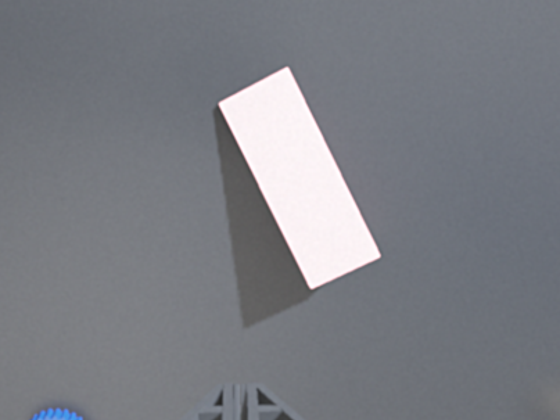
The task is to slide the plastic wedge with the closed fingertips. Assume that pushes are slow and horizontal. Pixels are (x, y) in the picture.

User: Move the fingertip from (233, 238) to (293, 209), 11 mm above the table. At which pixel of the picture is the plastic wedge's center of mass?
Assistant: (309, 199)

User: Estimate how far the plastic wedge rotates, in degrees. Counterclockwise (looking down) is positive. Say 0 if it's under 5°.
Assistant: 0
